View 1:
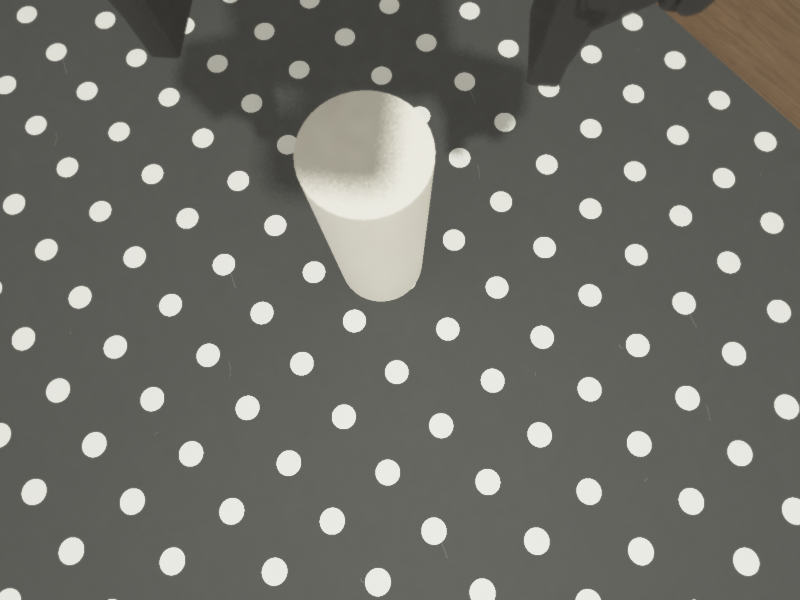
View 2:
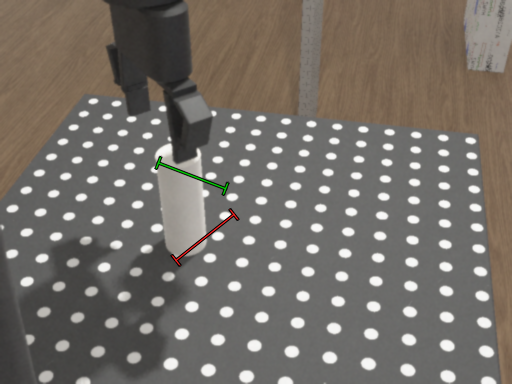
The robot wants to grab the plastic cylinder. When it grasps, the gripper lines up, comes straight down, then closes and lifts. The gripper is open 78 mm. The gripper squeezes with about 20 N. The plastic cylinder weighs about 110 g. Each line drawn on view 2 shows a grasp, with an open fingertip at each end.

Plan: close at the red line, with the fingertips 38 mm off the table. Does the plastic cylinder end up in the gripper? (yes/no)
no

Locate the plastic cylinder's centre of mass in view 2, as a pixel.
[182, 200]
